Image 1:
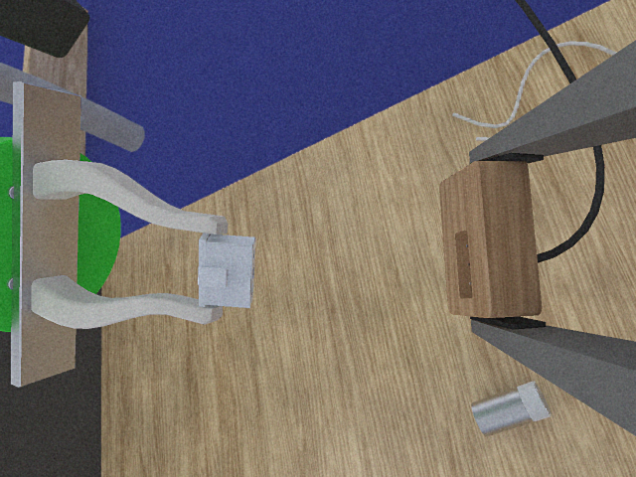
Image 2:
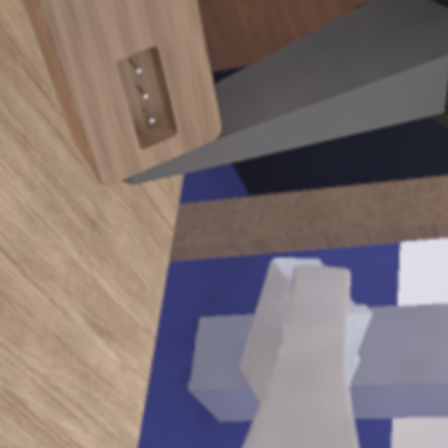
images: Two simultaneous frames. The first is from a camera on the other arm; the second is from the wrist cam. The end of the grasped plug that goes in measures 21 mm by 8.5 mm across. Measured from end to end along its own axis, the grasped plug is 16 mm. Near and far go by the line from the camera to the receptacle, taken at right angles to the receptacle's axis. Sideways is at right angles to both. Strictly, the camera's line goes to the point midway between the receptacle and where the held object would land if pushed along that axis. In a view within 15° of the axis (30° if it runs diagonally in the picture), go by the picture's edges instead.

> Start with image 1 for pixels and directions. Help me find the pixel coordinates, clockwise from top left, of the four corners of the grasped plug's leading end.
(256, 236), (253, 296), (250, 309), (253, 246)
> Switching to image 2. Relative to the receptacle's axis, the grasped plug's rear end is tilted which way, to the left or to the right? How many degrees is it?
2° left
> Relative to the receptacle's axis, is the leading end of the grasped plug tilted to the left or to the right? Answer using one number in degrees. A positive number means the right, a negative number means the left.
2
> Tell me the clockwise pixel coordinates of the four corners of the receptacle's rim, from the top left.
(115, 61), (157, 44), (178, 134), (140, 150)
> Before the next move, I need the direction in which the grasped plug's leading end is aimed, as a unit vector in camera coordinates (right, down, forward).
[-0.37, -0.61, 0.70]
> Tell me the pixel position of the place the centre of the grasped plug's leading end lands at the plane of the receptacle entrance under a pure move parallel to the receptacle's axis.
(122, 110)
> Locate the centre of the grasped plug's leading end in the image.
(278, 314)
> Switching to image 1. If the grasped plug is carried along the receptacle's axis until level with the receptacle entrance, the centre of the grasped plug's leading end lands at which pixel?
(455, 265)
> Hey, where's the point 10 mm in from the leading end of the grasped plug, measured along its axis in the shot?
(221, 270)
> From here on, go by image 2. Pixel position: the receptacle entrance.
(148, 99)
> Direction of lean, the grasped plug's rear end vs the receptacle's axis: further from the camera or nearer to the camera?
nearer
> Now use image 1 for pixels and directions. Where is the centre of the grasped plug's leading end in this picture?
(253, 272)
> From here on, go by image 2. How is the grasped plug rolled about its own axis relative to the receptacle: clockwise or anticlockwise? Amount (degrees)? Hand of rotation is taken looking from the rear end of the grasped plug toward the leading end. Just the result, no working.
27° clockwise
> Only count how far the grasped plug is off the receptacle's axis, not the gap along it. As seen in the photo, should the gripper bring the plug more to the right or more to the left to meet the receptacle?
It should bring it more to the right.
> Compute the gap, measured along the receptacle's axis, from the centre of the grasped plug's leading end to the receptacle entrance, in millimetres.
66.5
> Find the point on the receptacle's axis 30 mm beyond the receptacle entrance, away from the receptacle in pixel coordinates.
(211, 177)
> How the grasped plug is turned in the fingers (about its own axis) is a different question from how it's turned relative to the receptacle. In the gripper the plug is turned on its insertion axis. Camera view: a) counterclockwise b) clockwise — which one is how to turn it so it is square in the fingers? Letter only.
a
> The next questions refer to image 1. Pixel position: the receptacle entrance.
(463, 264)
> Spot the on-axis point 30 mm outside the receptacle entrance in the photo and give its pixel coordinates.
(371, 267)
